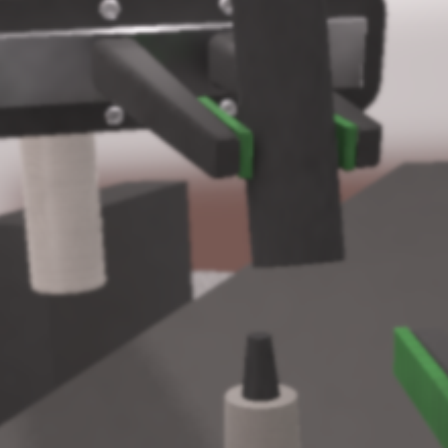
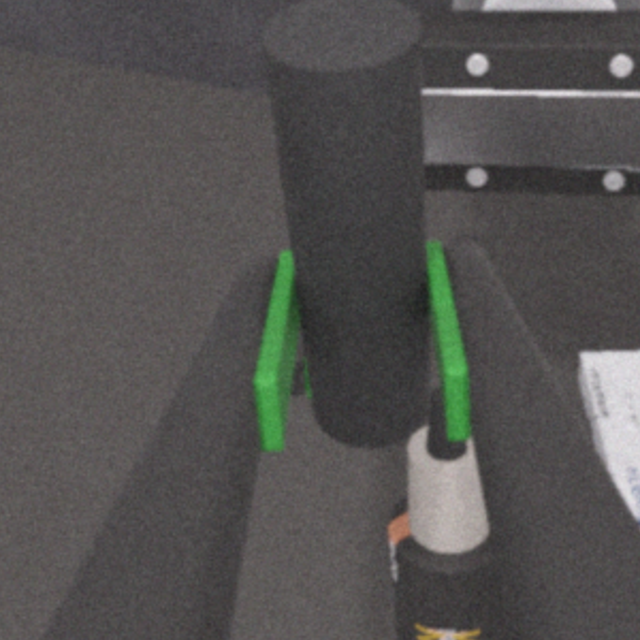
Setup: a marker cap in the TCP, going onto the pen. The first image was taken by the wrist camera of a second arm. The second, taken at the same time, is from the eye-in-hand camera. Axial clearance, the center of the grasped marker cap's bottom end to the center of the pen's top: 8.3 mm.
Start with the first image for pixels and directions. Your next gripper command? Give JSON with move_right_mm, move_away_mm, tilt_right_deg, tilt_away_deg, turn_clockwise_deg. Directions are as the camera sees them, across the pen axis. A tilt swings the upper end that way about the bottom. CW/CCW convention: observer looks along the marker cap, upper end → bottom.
{"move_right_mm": -6.6, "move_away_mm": -13.7, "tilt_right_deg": 3, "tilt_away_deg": -10, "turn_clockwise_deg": 0}
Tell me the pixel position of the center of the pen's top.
(259, 335)
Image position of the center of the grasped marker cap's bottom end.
(298, 264)
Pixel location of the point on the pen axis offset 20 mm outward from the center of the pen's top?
(255, 208)
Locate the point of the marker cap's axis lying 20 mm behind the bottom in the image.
(289, 145)
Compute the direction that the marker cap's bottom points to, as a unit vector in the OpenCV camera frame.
[0.09, 0.99, 0.06]
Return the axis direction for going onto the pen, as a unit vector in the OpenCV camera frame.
[0.06, 0.97, 0.24]
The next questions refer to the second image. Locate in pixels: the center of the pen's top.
(444, 393)
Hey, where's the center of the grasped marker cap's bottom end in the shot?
(371, 401)
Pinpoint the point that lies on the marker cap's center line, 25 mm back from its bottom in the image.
(359, 259)
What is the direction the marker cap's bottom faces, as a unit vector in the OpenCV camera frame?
[0.07, 0.79, 0.61]
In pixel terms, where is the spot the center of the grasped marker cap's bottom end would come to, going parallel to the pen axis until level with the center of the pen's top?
(375, 451)
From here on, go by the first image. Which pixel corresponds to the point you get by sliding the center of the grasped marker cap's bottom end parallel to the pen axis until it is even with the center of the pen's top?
(299, 311)
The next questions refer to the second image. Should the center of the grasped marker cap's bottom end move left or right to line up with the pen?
right
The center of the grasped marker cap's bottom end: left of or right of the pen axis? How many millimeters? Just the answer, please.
10.0 mm left
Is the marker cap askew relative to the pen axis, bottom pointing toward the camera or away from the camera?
away
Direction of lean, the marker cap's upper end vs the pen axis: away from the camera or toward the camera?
toward
